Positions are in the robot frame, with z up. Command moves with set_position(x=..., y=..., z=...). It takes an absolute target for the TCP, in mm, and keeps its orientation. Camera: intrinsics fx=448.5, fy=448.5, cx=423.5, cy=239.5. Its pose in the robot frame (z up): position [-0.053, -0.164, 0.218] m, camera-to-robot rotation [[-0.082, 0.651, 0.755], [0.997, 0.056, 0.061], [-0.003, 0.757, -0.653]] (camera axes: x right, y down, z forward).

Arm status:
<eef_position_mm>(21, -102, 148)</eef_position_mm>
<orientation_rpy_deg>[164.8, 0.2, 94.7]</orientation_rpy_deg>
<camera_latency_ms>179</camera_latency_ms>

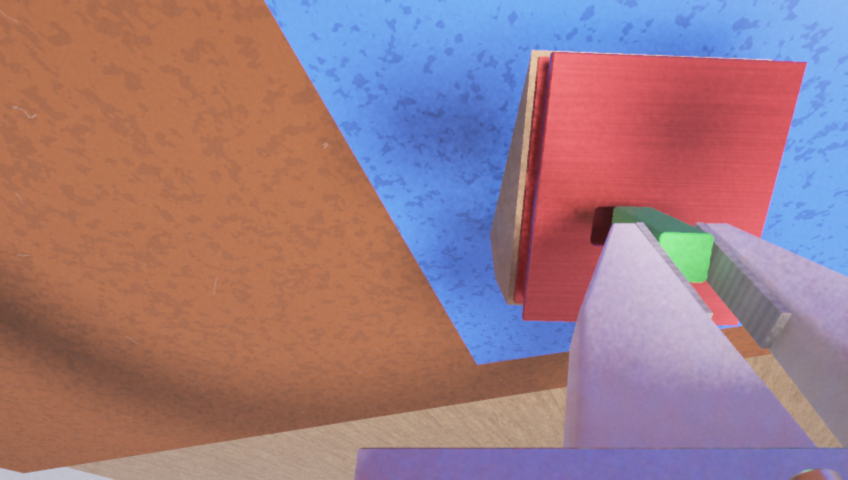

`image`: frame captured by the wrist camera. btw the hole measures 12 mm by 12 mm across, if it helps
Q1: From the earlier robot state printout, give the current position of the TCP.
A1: (21, -102, 148)
